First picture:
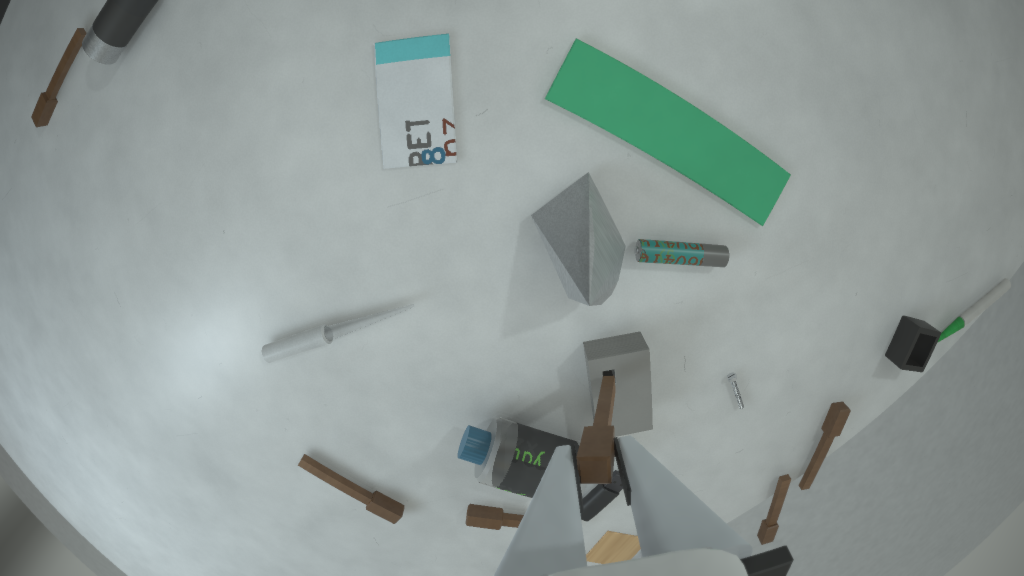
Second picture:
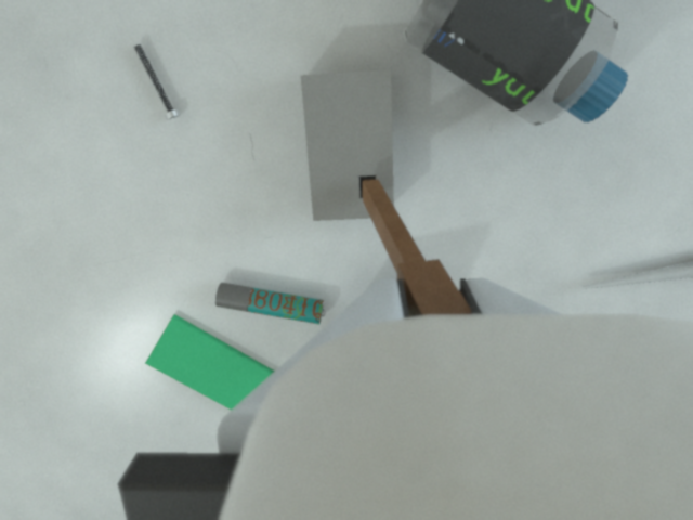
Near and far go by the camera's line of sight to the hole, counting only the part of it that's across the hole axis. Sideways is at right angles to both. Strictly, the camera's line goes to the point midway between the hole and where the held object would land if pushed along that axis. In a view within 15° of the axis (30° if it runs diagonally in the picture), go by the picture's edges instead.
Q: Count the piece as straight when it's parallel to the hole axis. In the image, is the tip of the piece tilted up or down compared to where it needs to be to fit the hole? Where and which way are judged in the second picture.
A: up
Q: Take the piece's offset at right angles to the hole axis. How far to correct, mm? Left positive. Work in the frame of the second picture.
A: 0.9 mm
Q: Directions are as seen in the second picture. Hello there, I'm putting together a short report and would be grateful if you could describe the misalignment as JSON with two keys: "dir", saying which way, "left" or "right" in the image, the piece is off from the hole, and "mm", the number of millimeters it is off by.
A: {"dir": "right", "mm": 0.9}
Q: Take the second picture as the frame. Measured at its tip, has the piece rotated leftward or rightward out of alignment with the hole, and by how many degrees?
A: Leftward, 13°
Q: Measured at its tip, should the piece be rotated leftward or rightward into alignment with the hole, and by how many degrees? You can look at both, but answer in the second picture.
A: Rightward, 13°
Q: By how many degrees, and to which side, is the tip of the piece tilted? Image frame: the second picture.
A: 13° to the left
